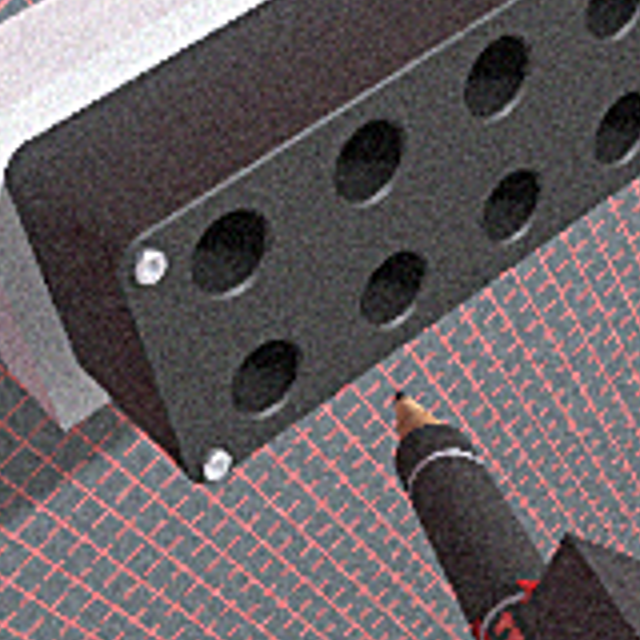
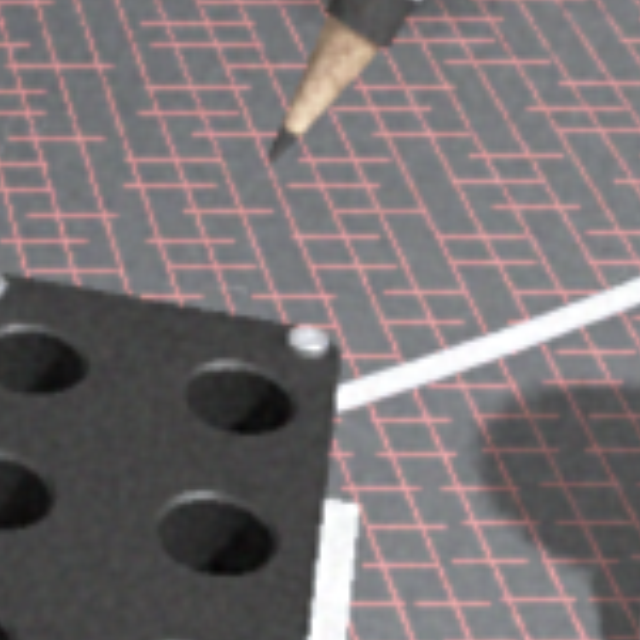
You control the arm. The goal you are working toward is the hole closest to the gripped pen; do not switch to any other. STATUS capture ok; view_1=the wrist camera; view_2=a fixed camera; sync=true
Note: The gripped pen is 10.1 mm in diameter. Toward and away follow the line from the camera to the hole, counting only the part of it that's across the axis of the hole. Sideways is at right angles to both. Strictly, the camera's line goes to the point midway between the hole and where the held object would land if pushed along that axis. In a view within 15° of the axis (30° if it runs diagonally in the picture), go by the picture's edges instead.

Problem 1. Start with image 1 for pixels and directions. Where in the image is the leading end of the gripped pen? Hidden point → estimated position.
[397, 392]
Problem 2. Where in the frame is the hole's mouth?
[232, 254]
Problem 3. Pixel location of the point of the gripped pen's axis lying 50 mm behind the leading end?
[499, 579]
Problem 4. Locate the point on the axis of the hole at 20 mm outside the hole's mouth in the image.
[307, 311]
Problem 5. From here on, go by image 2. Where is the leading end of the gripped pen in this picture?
[269, 161]
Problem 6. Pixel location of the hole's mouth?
[239, 397]
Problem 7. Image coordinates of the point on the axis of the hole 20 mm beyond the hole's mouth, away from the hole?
[258, 289]
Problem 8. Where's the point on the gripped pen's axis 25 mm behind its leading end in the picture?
[369, 9]
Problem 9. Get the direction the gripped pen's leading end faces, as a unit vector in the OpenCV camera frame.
[-0.50, 0.84, 0.23]
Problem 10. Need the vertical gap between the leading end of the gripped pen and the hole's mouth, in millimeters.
41 mm
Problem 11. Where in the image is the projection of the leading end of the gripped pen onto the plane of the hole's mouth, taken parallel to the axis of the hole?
[228, 391]
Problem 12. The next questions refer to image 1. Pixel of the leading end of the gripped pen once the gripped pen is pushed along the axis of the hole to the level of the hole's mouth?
[229, 264]
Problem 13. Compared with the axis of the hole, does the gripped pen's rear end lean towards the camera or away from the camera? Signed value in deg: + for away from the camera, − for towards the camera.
-32
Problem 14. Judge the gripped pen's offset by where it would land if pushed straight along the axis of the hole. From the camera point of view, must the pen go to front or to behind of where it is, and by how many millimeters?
To front, 1 mm
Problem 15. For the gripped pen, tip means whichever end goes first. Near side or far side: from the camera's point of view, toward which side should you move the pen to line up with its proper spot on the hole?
Near side
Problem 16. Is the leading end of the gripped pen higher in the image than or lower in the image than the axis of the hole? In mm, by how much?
lower, 2 mm
